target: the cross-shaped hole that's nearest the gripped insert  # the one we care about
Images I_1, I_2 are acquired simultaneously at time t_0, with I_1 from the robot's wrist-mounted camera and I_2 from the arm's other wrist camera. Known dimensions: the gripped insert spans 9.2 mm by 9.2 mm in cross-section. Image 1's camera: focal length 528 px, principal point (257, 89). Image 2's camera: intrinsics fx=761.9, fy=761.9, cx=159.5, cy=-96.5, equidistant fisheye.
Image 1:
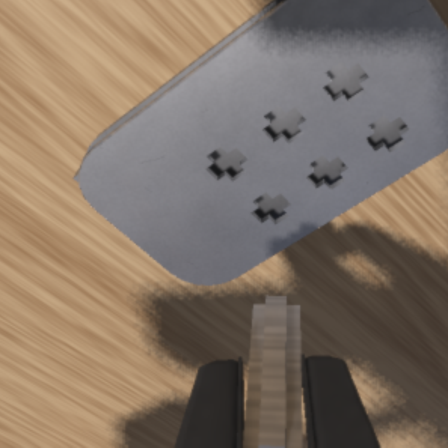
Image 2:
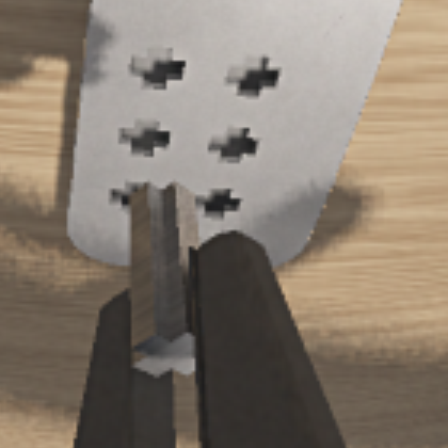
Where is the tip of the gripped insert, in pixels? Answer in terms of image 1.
(276, 311)

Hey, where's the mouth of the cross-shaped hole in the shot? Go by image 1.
(270, 208)

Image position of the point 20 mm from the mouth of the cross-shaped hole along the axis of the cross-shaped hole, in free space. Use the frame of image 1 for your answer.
(274, 266)

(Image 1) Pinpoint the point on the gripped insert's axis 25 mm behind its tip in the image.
(273, 446)

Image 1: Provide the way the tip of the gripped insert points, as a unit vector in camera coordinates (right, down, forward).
[0.05, -0.48, 0.87]

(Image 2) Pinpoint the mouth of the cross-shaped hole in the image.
(157, 68)

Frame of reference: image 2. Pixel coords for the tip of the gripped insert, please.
(162, 204)

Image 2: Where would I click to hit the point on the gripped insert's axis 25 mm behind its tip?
(170, 340)

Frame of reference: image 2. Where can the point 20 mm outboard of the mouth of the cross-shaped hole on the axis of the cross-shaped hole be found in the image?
(159, 146)

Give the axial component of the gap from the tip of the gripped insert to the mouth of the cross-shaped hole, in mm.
32.2 mm

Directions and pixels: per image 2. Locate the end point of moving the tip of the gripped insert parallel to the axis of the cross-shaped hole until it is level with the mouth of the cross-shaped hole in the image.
(158, 68)

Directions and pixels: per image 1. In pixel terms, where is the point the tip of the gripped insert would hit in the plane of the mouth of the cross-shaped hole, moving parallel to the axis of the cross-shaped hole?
(270, 208)

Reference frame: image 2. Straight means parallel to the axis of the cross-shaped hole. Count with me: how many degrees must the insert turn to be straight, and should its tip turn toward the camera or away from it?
5 degrees, toward the camera.

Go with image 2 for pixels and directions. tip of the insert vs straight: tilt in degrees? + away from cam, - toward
+5°

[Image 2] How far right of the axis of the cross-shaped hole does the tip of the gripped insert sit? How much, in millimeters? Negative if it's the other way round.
+0.2
